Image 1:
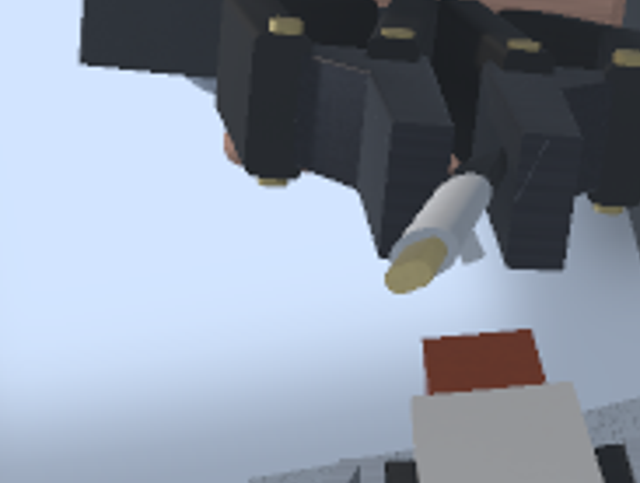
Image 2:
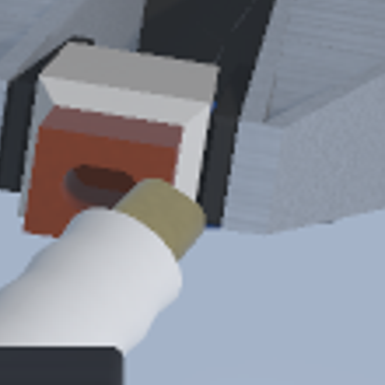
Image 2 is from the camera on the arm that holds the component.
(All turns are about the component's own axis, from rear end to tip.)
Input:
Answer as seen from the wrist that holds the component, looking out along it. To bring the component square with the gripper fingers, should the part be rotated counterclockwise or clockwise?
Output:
Counterclockwise
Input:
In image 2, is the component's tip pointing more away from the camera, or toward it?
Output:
Away
